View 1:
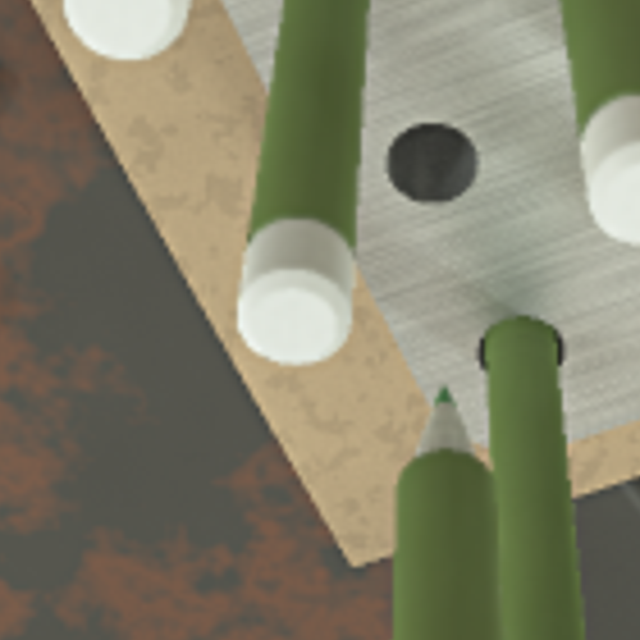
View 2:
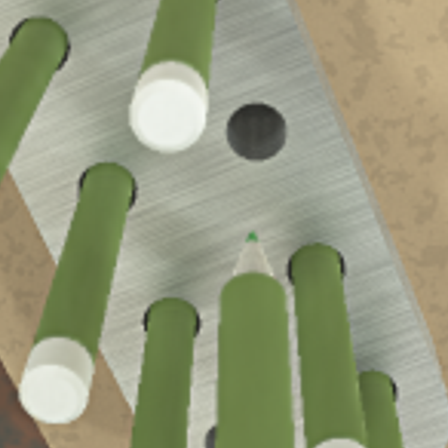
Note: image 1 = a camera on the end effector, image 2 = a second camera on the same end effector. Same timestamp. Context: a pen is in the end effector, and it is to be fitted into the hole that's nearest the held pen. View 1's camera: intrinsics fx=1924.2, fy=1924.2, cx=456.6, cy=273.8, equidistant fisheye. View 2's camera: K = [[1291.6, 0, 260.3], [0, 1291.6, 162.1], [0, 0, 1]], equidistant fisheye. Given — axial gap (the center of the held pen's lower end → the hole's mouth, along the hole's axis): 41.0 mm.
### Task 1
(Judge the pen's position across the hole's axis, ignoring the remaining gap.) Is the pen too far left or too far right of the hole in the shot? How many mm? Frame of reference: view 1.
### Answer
Right, 0.9 mm
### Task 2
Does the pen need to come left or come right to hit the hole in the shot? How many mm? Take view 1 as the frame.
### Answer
Left, 0.9 mm
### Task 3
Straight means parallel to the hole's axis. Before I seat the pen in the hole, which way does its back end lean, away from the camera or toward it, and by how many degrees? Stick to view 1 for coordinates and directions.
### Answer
Toward the camera, by 6 degrees.
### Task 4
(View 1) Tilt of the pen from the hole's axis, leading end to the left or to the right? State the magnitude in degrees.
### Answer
0°
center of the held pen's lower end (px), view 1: (444, 390)
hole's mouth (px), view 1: (432, 163)
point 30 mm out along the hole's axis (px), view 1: (433, 321)
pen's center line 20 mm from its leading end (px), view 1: (446, 515)
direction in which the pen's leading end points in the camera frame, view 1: [-0.01, -0.45, 0.89]
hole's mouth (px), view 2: (256, 132)
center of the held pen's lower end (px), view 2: (252, 233)
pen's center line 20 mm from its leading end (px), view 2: (253, 317)
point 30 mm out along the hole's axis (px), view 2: (258, 202)
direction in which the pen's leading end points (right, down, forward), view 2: [-0.01, -0.45, 0.89]
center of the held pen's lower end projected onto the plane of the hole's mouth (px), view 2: (251, 131)
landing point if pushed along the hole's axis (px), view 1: (440, 163)
